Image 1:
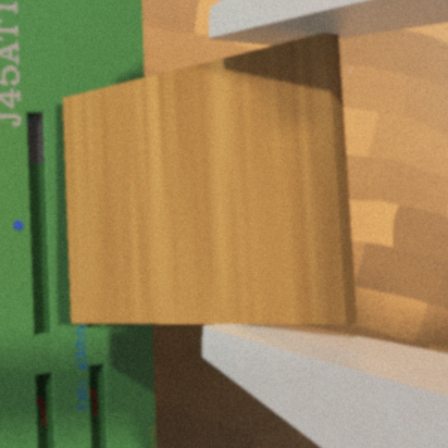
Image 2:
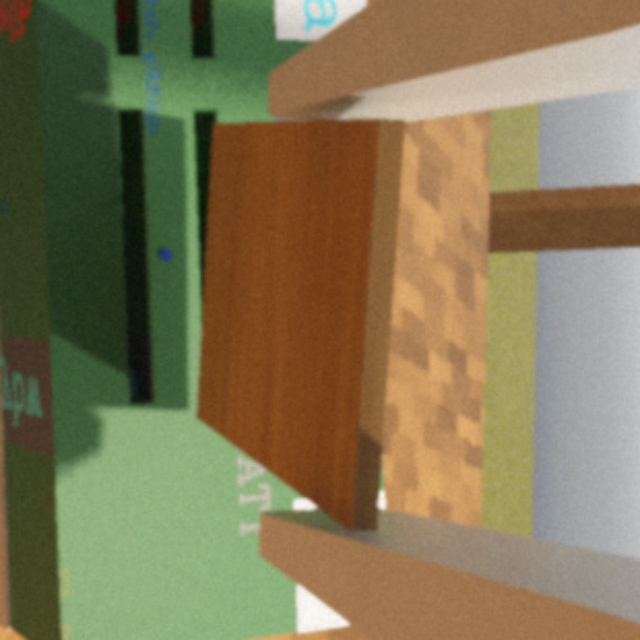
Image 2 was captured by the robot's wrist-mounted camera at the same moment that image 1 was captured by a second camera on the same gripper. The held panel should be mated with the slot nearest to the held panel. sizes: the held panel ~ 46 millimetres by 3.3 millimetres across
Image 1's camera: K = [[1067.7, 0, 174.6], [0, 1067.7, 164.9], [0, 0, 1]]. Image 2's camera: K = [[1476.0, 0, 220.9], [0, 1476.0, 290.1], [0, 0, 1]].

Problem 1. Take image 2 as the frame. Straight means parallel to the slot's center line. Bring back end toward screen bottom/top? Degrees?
Toward screen top, 6°

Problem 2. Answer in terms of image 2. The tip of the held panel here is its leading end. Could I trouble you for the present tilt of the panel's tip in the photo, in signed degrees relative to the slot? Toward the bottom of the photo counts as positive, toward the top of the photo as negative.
-6°

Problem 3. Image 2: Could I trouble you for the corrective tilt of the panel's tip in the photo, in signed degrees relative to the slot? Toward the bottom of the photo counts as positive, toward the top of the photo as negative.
+6°

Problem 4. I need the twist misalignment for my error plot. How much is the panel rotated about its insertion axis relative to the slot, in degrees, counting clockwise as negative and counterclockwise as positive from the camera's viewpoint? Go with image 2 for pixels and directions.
-4°

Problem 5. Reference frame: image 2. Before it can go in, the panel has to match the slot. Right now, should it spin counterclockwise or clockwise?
counterclockwise

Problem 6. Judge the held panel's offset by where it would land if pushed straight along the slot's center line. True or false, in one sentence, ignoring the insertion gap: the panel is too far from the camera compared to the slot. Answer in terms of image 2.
False, it is not too far from the camera.

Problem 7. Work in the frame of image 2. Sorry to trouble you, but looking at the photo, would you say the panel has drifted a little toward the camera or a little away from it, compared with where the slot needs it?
toward

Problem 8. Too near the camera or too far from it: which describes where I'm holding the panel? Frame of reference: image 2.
Too near the camera.

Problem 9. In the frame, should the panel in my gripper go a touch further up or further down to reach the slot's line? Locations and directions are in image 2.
up

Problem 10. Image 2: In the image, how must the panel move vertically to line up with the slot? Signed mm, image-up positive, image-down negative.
+3.0 mm

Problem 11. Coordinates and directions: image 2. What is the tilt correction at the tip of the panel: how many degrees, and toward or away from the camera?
9° toward the camera

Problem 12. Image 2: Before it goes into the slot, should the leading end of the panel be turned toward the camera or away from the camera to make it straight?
toward
